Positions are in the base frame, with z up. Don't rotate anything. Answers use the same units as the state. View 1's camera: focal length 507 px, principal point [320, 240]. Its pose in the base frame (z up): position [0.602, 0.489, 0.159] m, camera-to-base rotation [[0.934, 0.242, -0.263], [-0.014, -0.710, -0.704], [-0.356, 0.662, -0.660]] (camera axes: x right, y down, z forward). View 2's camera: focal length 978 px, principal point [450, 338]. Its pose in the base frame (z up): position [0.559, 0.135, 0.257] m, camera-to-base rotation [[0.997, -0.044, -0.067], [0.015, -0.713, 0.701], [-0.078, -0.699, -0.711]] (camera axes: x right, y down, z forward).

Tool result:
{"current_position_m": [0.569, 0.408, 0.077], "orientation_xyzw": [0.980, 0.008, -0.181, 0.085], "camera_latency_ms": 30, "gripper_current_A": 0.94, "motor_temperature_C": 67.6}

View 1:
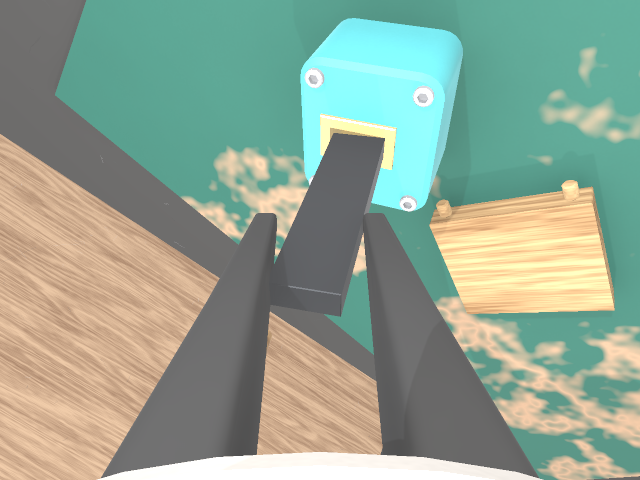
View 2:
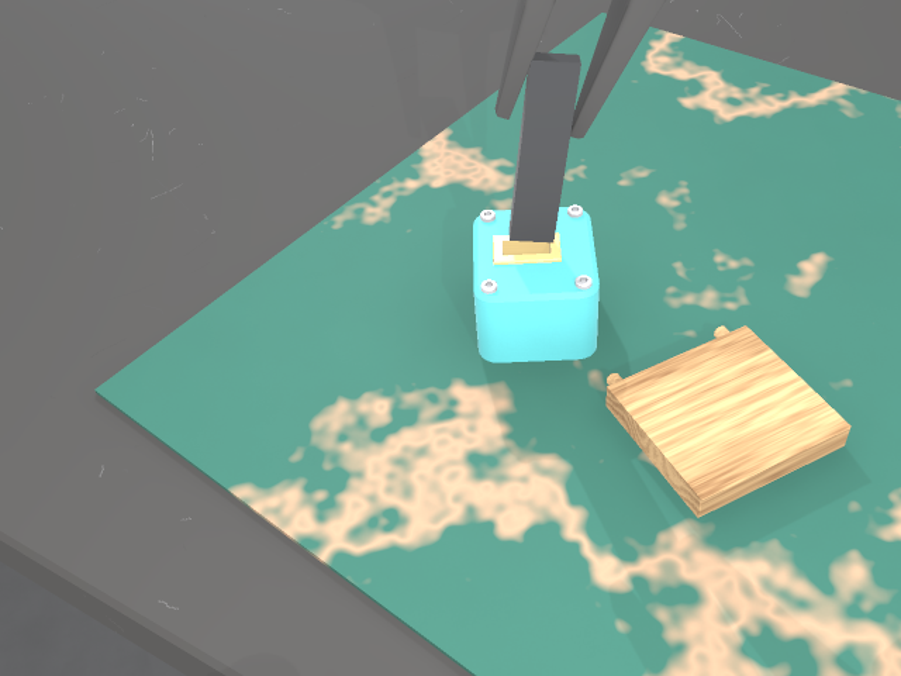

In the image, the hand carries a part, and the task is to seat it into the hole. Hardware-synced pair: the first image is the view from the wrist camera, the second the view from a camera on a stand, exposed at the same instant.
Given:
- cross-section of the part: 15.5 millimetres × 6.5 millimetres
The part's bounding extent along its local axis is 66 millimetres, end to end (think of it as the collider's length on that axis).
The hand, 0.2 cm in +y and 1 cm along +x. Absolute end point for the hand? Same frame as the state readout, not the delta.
[0.579, 0.410, 0.077]
